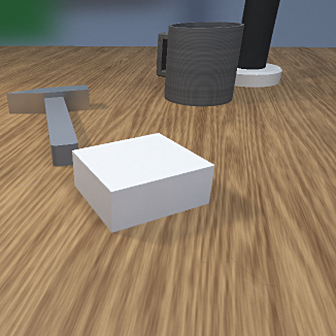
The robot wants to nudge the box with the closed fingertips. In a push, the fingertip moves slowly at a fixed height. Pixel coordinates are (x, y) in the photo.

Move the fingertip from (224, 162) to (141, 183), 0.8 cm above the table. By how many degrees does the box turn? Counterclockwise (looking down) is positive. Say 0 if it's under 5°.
0
